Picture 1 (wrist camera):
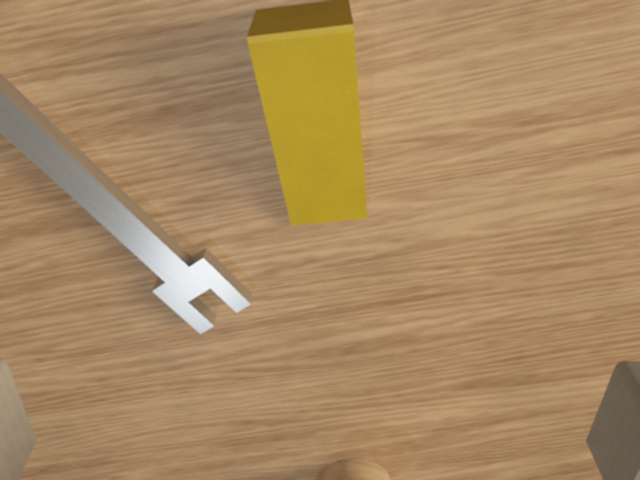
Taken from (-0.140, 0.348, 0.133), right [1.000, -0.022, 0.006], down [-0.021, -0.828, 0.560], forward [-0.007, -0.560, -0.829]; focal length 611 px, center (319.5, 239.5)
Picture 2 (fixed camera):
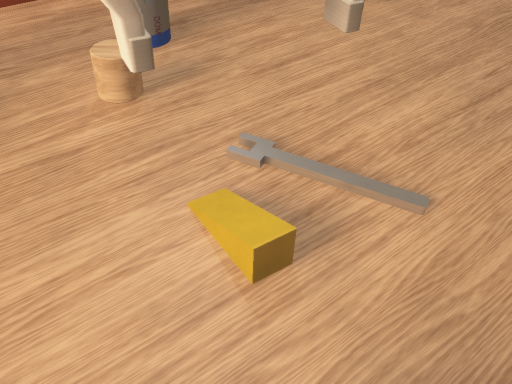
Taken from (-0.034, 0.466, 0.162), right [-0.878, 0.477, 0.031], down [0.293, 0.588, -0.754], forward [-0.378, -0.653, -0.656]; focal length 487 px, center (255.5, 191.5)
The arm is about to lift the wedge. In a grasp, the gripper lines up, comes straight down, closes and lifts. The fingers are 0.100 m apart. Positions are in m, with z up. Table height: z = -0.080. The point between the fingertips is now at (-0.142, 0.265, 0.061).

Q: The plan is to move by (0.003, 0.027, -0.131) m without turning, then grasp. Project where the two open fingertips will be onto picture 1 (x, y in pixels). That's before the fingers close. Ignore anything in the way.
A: (167, 31) and (474, 33)

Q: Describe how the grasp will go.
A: It's held firmly, and lifts cleanly.
